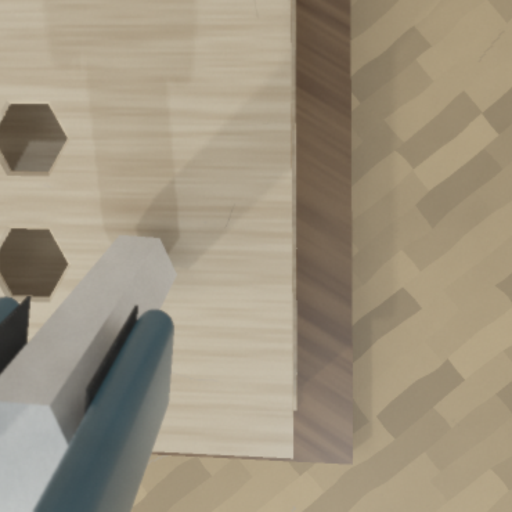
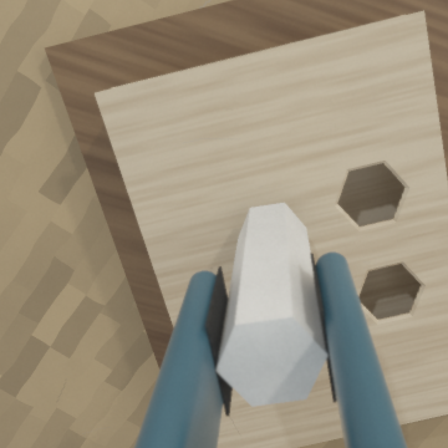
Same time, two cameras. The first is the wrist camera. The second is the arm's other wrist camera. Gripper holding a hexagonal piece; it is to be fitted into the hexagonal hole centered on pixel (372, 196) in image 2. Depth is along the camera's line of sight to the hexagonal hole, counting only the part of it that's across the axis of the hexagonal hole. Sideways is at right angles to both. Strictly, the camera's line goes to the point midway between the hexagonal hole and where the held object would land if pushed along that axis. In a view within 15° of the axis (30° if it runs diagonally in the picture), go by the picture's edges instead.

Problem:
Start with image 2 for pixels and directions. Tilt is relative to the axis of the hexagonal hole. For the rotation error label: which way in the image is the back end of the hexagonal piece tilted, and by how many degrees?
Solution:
Left, 3°
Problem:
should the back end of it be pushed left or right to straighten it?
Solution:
right
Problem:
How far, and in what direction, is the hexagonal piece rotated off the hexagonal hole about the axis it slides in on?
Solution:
4 degrees clockwise
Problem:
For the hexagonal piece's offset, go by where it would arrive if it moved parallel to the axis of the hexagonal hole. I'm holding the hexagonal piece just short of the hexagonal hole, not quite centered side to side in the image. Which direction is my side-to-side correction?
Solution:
Rightward.
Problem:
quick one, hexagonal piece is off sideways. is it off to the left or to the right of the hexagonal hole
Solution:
to the left
